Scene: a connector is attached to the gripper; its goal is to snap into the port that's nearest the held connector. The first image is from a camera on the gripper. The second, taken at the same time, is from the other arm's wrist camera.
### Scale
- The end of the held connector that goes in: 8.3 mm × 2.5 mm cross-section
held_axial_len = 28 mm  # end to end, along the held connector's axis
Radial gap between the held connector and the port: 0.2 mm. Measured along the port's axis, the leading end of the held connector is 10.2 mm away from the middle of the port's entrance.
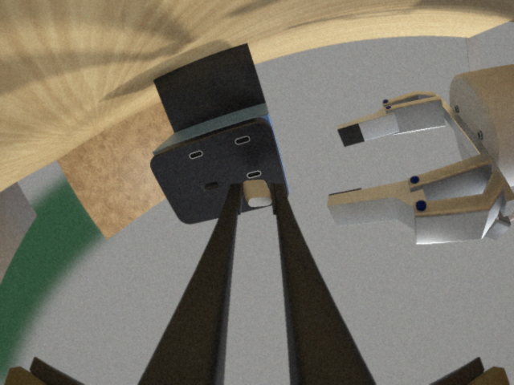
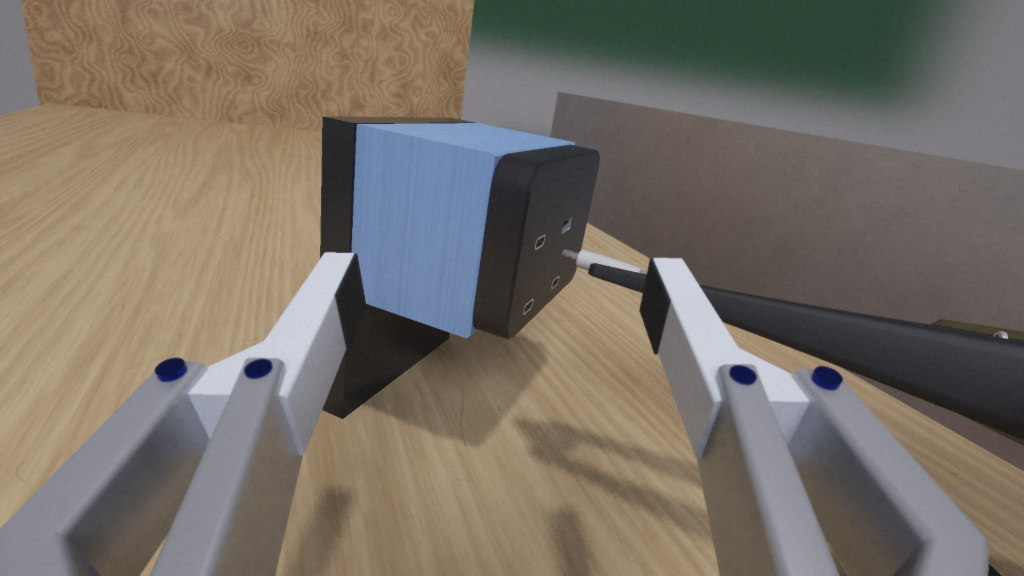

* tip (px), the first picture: [252, 179]
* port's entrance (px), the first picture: [254, 174]
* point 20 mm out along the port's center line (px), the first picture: [253, 189]
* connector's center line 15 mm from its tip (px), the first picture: [256, 190]
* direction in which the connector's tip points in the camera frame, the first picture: [-0.17, -0.47, 0.87]
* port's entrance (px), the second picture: [540, 242]
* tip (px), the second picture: [566, 253]
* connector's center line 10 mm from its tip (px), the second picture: [591, 261]
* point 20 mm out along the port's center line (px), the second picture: [593, 256]
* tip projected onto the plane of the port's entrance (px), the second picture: [539, 245]
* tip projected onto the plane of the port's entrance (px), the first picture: [252, 172]
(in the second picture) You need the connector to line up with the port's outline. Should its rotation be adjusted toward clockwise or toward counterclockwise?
It should be adjusted toward counterclockwise.
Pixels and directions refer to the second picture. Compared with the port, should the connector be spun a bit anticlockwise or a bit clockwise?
anticlockwise
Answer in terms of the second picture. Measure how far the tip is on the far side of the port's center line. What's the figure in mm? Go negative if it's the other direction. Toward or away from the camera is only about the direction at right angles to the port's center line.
1.0
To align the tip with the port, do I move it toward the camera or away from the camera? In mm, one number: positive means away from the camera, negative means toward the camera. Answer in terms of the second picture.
-1.0
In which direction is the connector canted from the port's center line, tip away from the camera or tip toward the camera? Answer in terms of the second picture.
away
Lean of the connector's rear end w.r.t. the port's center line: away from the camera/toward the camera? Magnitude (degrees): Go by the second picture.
10° toward
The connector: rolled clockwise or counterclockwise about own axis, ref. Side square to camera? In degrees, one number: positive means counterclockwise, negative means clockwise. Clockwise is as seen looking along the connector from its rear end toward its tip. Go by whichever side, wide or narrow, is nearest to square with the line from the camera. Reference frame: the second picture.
2
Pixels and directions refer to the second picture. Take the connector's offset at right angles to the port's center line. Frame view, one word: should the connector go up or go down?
up
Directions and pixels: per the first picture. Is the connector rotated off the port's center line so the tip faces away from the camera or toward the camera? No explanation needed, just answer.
away
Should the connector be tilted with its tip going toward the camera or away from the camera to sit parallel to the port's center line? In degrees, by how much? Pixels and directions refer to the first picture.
4° toward
